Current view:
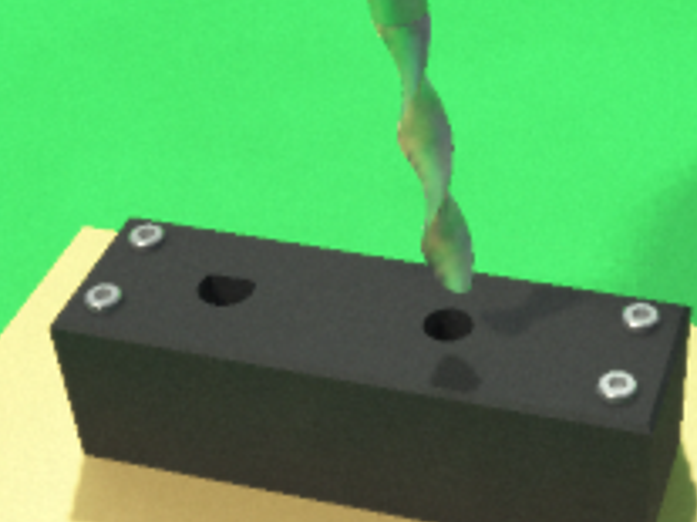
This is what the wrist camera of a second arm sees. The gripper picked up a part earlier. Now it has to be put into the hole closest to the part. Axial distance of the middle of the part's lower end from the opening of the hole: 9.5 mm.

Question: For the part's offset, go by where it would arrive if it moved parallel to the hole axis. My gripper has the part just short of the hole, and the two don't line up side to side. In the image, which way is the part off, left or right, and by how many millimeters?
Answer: Right, 1 mm
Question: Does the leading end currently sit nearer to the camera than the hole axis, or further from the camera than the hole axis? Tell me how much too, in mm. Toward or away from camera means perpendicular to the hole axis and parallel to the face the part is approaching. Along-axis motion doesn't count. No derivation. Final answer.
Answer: 3 mm nearer
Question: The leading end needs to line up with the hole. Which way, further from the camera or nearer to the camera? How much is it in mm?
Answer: 3 mm further
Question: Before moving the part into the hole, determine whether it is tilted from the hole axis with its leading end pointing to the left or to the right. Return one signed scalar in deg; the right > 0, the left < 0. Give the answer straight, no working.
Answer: 6.7
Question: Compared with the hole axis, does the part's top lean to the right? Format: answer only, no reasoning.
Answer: No
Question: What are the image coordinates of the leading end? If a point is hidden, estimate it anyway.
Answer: (453, 280)
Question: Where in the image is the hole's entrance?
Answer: (448, 324)
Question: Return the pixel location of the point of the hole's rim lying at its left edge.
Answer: (422, 326)
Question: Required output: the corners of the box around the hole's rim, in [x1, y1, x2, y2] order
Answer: [422, 308, 473, 341]
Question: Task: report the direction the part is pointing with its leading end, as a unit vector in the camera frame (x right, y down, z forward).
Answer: [0.14, 0.71, 0.68]
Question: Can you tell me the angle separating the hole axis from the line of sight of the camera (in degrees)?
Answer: 49.8
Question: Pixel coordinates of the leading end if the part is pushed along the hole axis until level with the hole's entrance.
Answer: (456, 340)
